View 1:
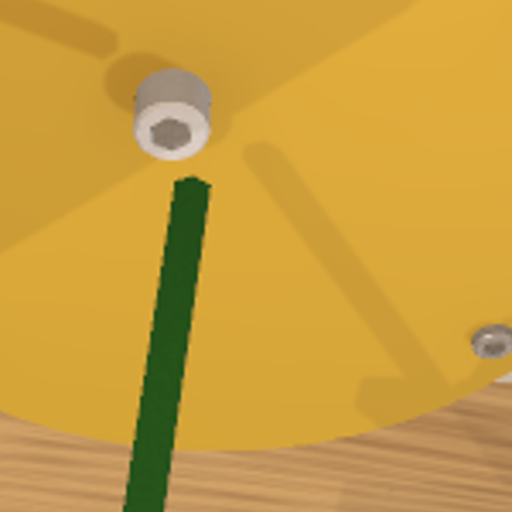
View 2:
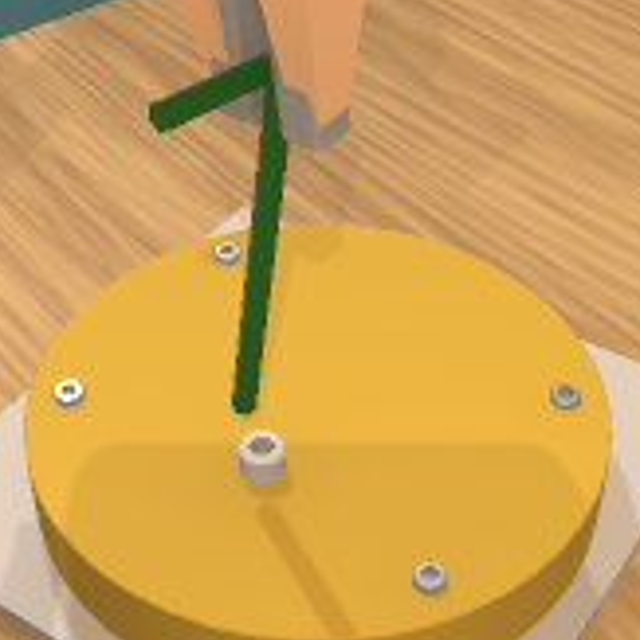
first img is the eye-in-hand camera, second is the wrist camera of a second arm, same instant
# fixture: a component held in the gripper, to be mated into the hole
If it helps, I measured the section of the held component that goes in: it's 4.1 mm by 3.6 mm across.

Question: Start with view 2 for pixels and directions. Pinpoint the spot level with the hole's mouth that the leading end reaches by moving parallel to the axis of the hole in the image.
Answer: (245, 443)
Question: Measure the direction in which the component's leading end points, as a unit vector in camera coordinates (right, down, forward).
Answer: [-0.09, 0.76, 0.64]
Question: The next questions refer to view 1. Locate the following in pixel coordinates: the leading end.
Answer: (192, 187)
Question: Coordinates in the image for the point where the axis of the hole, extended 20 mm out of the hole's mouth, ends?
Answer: (160, 289)
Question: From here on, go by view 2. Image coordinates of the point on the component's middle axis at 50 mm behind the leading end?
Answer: (273, 151)
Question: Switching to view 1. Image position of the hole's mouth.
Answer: (171, 134)
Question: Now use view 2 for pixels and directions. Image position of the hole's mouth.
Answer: (261, 446)
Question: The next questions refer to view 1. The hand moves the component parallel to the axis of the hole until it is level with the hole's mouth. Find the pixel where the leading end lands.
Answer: (196, 125)
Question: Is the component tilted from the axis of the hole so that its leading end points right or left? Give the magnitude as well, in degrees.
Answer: right, 4 degrees
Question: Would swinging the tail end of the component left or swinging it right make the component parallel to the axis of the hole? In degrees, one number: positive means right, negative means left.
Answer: 4
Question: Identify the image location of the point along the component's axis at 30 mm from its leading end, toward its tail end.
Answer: (151, 458)
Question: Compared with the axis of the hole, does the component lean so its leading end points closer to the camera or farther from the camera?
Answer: closer
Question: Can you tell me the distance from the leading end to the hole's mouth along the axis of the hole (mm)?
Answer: 8.3 mm
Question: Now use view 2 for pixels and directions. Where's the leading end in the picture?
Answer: (243, 408)
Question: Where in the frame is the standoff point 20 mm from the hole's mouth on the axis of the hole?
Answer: (258, 358)
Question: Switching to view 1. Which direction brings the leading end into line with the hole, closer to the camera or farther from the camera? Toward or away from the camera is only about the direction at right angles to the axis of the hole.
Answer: farther
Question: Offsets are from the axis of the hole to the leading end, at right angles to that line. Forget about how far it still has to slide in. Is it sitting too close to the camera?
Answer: Yes
